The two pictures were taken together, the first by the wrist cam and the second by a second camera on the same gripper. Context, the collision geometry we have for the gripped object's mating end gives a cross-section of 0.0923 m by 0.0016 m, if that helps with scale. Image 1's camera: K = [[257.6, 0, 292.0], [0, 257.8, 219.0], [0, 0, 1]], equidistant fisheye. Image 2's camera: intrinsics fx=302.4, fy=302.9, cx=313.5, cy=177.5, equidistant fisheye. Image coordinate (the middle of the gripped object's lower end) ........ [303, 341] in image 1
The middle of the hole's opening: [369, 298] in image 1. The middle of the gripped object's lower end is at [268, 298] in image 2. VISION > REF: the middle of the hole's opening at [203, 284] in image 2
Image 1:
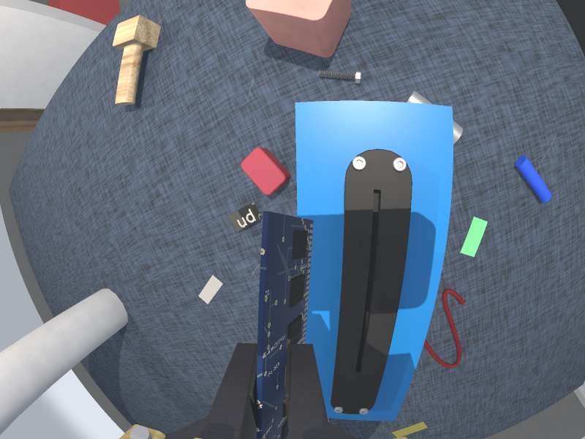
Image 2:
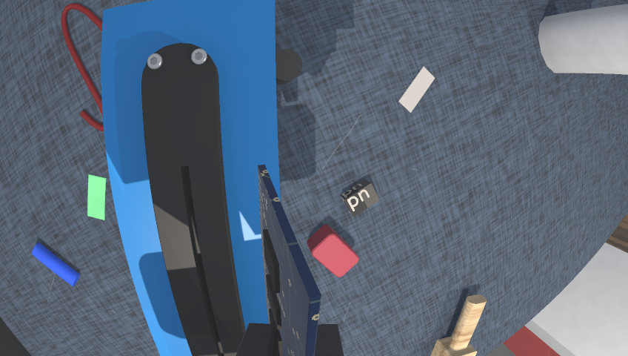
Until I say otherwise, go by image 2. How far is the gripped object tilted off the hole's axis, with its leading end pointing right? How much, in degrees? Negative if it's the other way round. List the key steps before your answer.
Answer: Leading end at [268, 298]
20 mm back along its center line: [285, 351]
If it were straight, that would be at [274, 341]
The difference has a component of 12.8 px right
At about 3.75 px/mm, that's 12.8 / 3.75 = 3.4 mm
Its tail end leans asin(3.4 / 20) = 10° that way, so its leading end points left
Answer: -10

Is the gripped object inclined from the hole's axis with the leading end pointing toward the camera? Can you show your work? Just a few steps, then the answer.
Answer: Leading end at [268, 298]
20 mm back along its center line: [285, 351]
If it were straight, that would be at [274, 341]
The difference has a component of 12.9 px away from the camera
At about 2.61 px/mm, that's 12.9 / 2.61 = 4.9 mm
Its tail end leans asin(4.9 / 20) = 14° that way, so its leading end points toward the camera
Answer: yes

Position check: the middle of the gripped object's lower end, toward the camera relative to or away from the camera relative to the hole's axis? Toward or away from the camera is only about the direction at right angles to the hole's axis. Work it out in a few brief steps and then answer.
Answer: Image 2: leading end at [268, 298], hole at [203, 284]
Image 1: leading end at [303, 341], hole at [369, 298]
Let g be the gap along the axis, d the offset away from image 2's camera, and s the offset to the right in image 2
s ≈ 23.0 mm
In image 2 it looks -0.5 mm out along the axis: 0.56 g + 0.82 d - 0.14 s = -0.5
In image 1 it looks 14.6 mm out along the axis: 0.51 g - 0.8 d - 0.31 s = 14.6
Solving: g = 23.1 mm, d = -12.4 mm
Answer: toward

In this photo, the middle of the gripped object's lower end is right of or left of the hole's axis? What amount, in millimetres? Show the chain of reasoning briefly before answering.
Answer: Leading end at [268, 298], hole at [203, 284]
Gap along the axis ≈ 22.9 mm
Pushed straight in, it lands at [264, 263]
Its miss has a component of 59.5 px right
Scale that way ≈ 2.59 px/mm
Offset = 59.5 / 2.59 = 23.0 mm
Answer: right, 23.0 mm

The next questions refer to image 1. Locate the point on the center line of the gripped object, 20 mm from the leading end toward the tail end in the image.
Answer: [283, 364]

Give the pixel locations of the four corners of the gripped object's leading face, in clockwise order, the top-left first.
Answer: [308, 226], [313, 226], [297, 424], [294, 423]

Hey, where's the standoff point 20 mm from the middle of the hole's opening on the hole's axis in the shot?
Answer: [371, 325]

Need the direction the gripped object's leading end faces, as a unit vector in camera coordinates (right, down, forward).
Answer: [0.34, 0.06, 0.94]

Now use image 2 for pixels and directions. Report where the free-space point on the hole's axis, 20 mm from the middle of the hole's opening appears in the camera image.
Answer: [196, 316]

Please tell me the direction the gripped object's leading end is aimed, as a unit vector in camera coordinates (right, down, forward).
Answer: [-0.32, -0.47, 0.82]

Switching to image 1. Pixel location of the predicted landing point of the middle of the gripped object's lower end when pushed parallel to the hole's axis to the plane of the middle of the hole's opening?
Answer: [312, 309]
